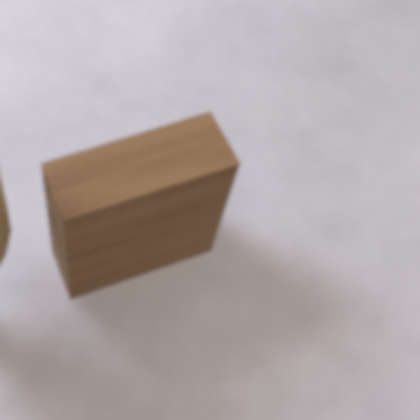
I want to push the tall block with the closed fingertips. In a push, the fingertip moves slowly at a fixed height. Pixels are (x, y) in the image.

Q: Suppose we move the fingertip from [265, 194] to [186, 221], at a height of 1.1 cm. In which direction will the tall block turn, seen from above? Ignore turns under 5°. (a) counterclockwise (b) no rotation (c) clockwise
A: b
